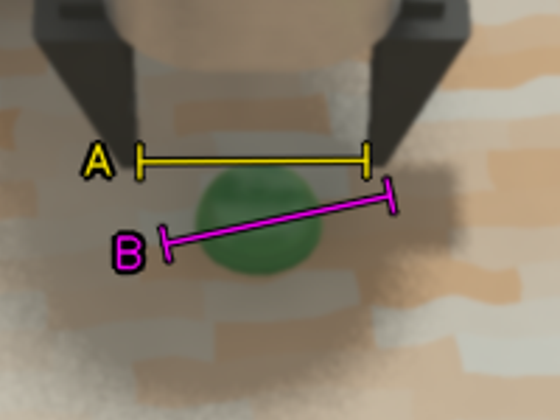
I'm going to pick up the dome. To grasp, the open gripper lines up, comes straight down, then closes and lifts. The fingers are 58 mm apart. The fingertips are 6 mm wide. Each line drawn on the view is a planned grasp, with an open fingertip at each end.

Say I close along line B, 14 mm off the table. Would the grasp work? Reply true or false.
false
